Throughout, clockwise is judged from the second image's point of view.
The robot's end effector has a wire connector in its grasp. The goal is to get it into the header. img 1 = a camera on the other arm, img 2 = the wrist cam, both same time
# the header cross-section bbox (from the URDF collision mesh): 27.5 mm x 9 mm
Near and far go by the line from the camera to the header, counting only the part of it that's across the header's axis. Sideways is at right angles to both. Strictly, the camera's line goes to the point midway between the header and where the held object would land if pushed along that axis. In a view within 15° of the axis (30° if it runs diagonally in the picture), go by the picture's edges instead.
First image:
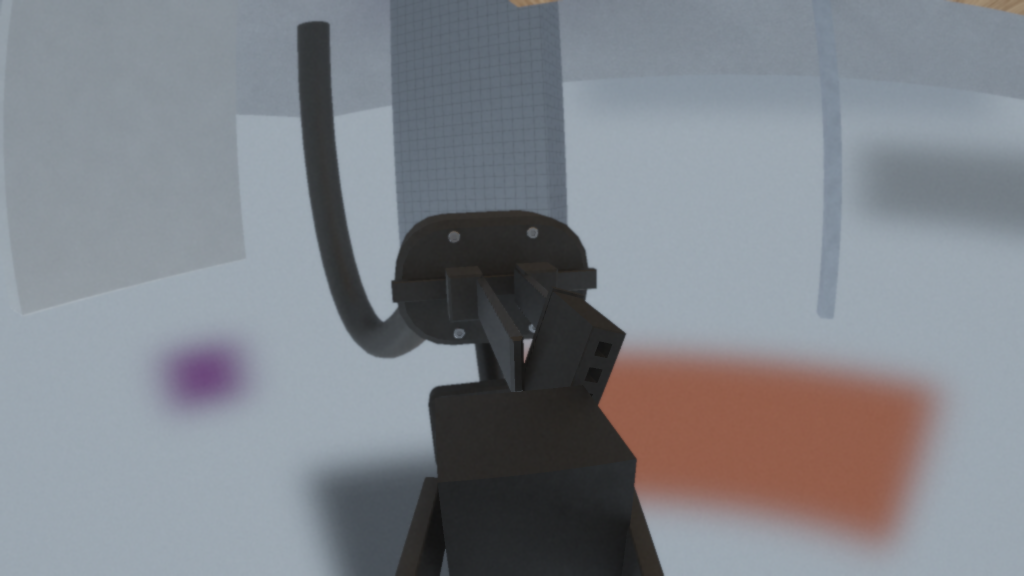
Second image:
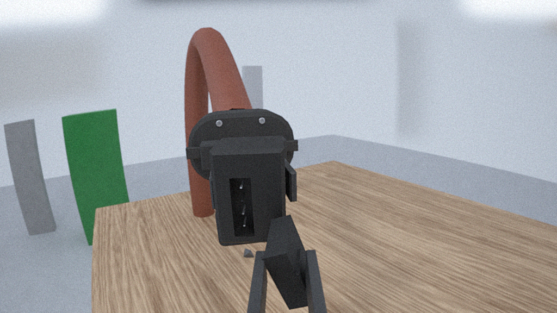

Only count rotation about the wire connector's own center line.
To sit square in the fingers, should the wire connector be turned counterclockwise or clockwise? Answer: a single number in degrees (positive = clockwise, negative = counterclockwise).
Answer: +19
